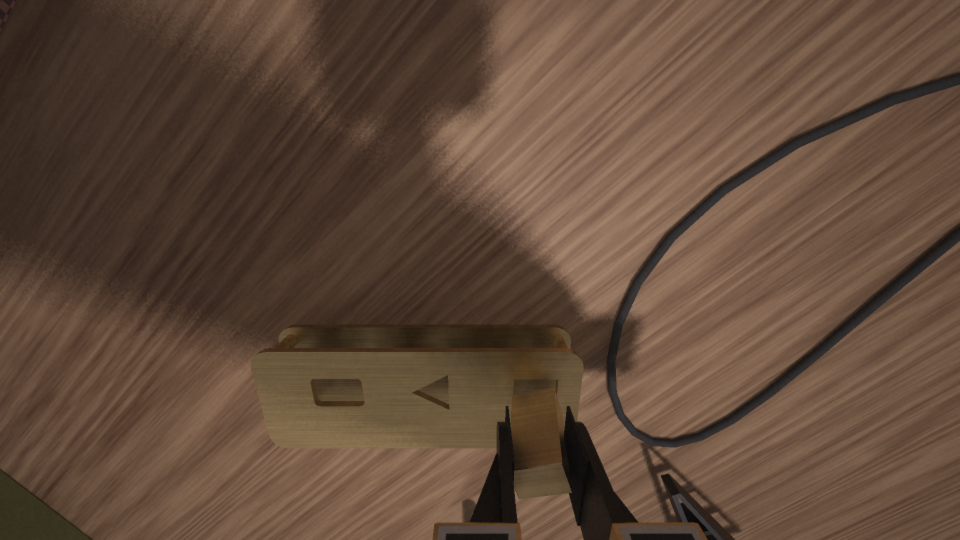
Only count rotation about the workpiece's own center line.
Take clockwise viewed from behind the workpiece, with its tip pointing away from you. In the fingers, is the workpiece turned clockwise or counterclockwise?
Counterclockwise
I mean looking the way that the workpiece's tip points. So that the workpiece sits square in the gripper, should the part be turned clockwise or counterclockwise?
Clockwise
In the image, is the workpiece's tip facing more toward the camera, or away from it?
Away
